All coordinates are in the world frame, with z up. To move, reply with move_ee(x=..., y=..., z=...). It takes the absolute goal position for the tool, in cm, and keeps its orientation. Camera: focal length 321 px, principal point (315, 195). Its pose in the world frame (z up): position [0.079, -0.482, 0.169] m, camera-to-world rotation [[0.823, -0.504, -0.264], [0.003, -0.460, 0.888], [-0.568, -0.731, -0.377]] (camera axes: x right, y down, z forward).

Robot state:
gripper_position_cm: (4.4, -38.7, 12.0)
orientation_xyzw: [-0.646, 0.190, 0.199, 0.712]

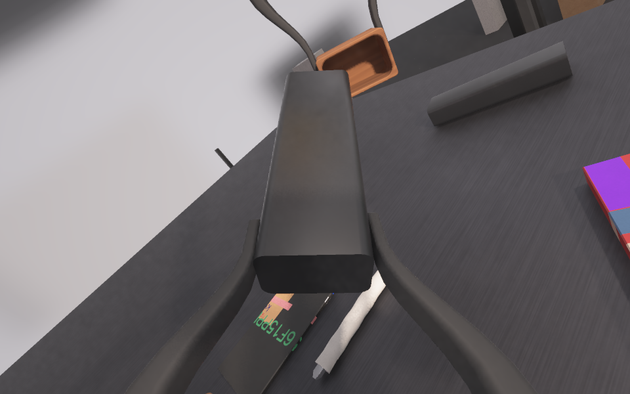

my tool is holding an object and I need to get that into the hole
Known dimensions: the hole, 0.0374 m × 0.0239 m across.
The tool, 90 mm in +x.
move_ee(x=13.4, y=-38.7, z=12.0)
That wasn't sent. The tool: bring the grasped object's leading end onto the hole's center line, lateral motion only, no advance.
move_ee(x=6.9, y=-38.7, z=11.6)
